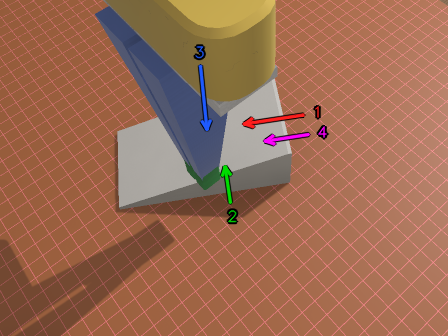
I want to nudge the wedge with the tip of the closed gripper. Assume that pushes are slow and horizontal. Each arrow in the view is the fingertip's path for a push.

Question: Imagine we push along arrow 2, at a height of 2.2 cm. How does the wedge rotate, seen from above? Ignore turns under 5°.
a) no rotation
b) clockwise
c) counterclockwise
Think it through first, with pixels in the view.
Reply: The push goes from (230, 202) to (225, 167).
In the view, it goes mostly up.
The center of mass is at (222, 143). Projected to the push's height, it's at (221, 135).
The push's line passes through the center of mass.
Pushing up, through the center of mass, slides it with almost no turn.
Answer: a
